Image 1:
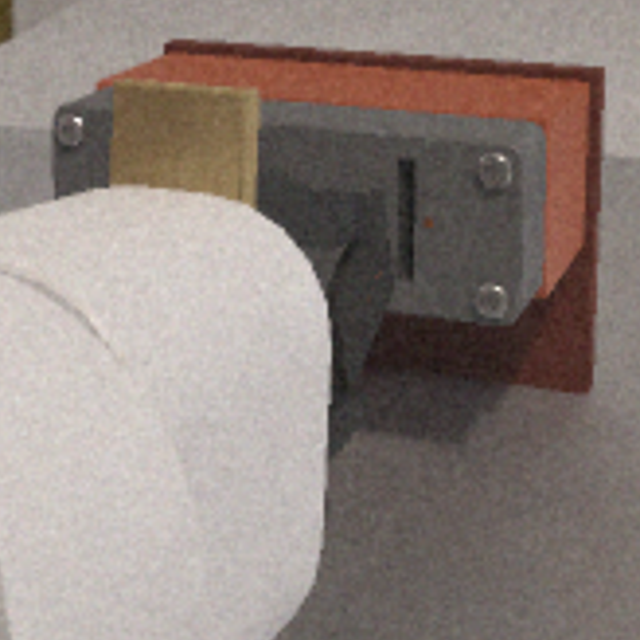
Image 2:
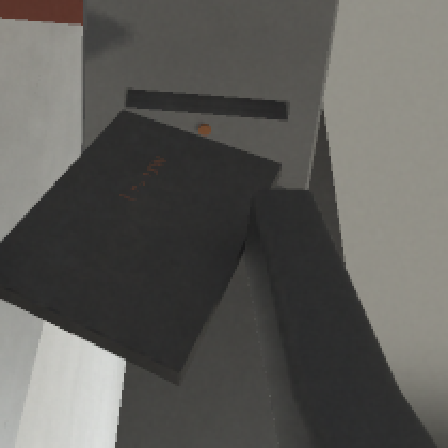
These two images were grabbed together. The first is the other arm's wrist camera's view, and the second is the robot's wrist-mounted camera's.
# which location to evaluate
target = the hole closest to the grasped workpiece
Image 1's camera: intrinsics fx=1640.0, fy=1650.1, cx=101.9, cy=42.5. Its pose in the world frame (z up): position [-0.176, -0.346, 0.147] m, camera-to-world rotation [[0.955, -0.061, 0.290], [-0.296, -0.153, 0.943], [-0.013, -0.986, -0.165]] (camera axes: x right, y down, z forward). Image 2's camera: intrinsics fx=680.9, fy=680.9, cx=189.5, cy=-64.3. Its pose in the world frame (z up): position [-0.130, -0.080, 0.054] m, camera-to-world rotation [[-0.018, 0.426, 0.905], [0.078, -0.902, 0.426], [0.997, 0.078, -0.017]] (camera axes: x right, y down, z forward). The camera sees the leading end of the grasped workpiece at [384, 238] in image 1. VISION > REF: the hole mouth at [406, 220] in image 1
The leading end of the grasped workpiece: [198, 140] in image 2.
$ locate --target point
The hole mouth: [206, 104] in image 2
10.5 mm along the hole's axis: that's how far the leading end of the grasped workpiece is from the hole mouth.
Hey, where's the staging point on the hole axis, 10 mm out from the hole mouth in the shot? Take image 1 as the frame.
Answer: [392, 233]
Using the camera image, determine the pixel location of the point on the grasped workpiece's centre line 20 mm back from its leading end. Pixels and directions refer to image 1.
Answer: [355, 302]
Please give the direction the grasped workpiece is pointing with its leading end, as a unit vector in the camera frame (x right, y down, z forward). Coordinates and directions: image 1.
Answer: [0.40, -0.51, 0.77]
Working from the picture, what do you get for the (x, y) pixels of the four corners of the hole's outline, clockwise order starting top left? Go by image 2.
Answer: [125, 88], [290, 101], [287, 120], [124, 107]
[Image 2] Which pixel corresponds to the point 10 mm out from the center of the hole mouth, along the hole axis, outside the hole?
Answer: [205, 146]
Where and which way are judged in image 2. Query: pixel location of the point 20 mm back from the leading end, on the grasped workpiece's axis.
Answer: [128, 241]
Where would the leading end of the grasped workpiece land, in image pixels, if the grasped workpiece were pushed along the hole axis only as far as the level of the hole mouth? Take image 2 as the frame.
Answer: [200, 96]
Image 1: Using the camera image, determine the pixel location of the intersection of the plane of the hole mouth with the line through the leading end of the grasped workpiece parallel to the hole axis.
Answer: [399, 224]
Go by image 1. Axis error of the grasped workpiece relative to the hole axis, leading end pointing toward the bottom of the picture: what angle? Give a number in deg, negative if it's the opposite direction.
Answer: -22
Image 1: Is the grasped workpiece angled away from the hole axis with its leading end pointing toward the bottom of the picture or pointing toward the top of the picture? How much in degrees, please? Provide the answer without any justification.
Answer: 22 degrees up
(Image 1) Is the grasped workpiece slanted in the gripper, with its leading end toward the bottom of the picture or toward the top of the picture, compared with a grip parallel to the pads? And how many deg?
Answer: 28 degrees up
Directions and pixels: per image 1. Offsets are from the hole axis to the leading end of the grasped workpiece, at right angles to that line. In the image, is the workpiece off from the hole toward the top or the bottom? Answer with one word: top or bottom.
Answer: bottom
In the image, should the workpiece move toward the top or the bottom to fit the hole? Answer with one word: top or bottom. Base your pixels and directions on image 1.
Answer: top
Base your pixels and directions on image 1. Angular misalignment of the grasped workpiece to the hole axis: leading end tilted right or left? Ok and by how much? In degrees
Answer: 1 degree left
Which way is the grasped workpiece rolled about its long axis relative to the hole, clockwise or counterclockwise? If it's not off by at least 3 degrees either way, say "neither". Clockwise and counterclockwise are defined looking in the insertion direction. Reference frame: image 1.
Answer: neither
